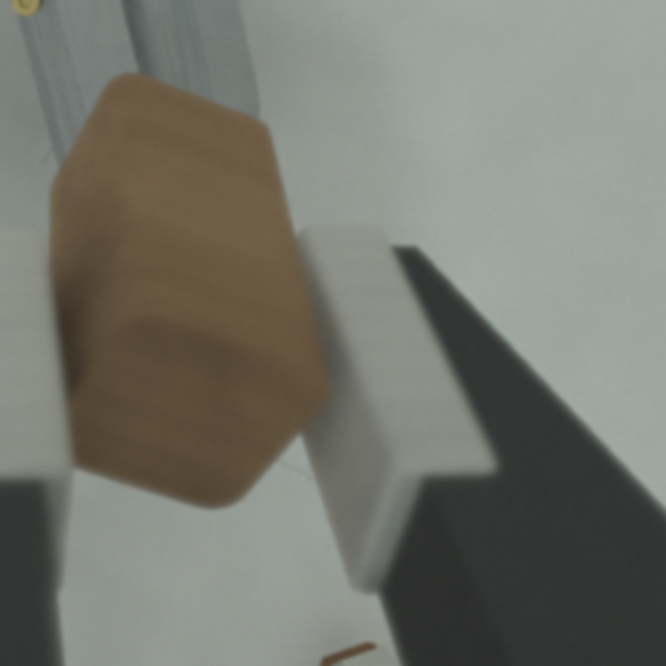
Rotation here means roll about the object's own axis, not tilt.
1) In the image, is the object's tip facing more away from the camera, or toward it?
away

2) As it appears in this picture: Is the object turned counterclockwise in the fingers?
no
